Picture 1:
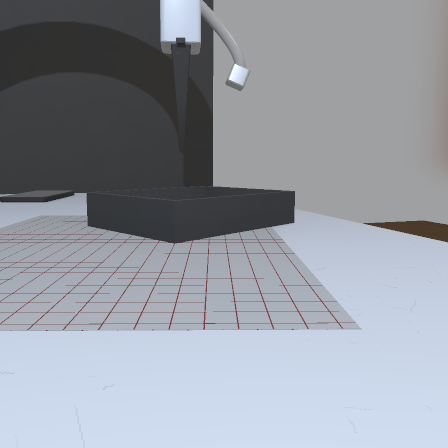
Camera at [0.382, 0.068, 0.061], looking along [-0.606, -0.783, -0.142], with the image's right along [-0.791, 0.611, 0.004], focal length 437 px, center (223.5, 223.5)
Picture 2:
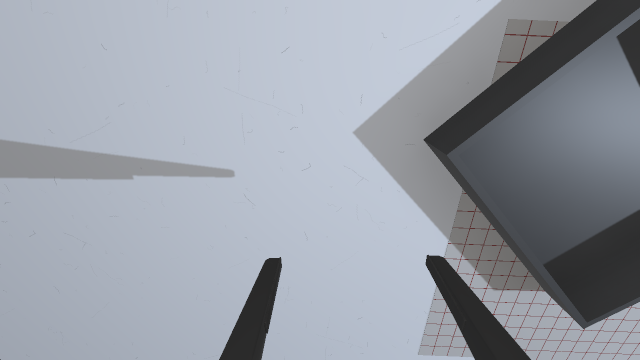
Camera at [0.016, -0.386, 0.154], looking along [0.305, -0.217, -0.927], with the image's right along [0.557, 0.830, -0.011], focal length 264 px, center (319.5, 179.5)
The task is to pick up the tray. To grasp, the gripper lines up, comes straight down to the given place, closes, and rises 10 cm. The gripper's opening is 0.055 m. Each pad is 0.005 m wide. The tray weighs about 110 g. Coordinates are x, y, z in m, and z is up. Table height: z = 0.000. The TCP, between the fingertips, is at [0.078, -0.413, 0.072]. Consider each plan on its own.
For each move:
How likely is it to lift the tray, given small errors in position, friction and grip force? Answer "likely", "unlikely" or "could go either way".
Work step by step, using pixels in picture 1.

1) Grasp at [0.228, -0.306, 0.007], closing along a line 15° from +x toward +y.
Open fingertips: [77, 224] and [127, 217]
Their height above the table: 0.007 m
Way in: clear.
The fingers overlap it by 0.024 m from their tips.
Width at the pads: 0.003 m
Once gripped, the pads press on it about 5° from head-on.
Weight: about 110 g
Center of mass: [194, 214], 0.084 m horizontally from the middle of where it's gripped
The pads can hold that.
Answer: likely

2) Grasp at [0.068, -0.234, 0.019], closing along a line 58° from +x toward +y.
Open fingertips: [282, 202] and [295, 207]
Their height above the table: 0.019 m
Way in: clear.
The fingers overlap it by 0.013 m from their tips.
They meet a corner or a slope.
That's too steep for friction to hold.
Answer: unlikely

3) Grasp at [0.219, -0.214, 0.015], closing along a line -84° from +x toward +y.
Open fingertips: [144, 219] and [188, 227]
Their height above the table: 0.015 m
Way in: a finger hits the tray at [144, 197].
Answer: unlikely

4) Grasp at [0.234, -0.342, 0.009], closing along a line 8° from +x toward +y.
Open fingertips: [55, 217] and [109, 212]
Their height above the table: 0.009 m
Way in: clear.
Between the pads: nothing. They close 0.007 m to the side of it.
Answer: unlikely

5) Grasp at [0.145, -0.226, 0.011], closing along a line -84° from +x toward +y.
Open fingertips: [210, 216] and [255, 222]
Their height above the table: 0.011 m
Way in: clear.
The fingers overlap it by 0.021 m from their tips.
Width at the pads: 0.003 m
Once gripped, the pads press on it head-on.
Weight: about 110 g
Center of mass: [194, 214], 0.061 m horizontally from the middle of where it's gripped
The pads can hold that.
Answer: likely

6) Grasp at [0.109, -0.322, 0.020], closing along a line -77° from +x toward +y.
Open fingertips: [184, 197] and [222, 200]
Their height above the table: 0.020 m
Way in: a finger hits the tray at [183, 187].
Answer: unlikely
